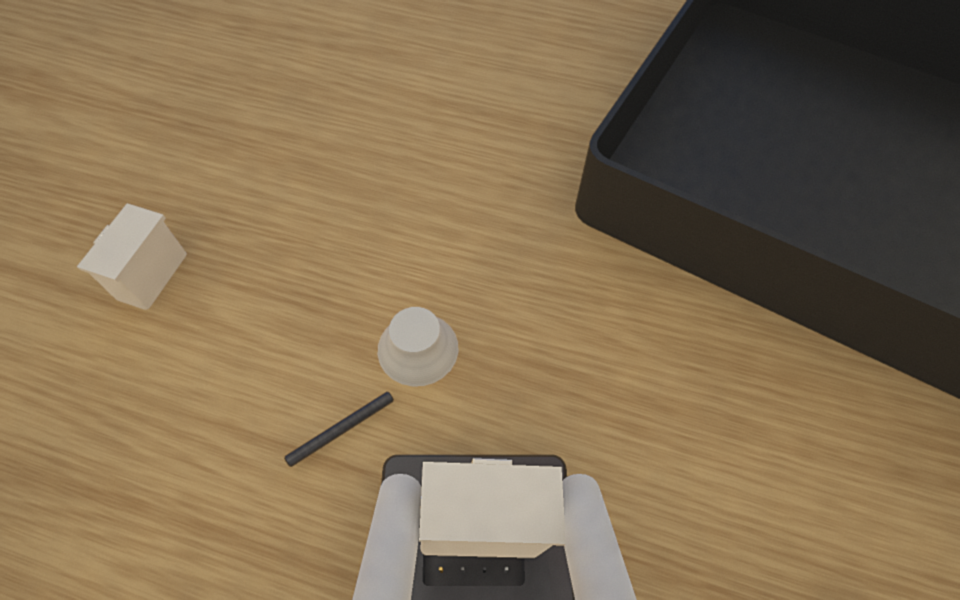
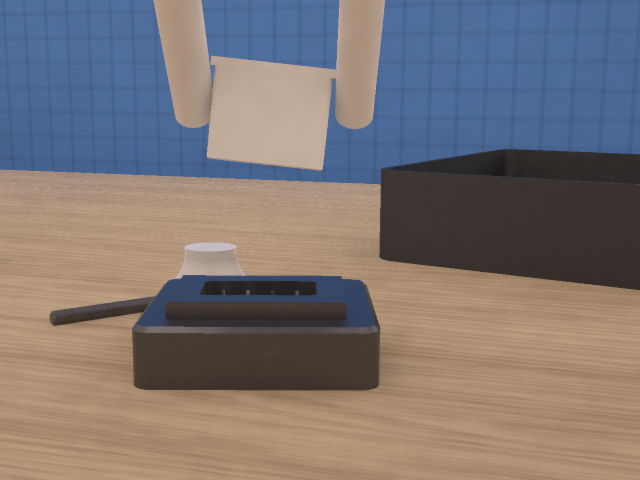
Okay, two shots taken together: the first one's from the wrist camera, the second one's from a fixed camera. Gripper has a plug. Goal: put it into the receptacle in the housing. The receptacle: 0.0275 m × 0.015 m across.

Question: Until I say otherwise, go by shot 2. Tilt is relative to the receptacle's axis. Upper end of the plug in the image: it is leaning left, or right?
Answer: right
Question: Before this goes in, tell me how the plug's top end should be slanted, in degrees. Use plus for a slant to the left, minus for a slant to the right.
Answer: +6°
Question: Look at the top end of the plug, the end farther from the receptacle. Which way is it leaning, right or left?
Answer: Right
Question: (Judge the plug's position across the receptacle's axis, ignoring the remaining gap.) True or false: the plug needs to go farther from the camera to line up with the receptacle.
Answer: False
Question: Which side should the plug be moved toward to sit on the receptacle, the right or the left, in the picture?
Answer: left
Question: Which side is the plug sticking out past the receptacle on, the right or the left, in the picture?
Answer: right
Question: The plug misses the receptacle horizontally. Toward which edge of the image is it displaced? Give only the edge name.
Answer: right
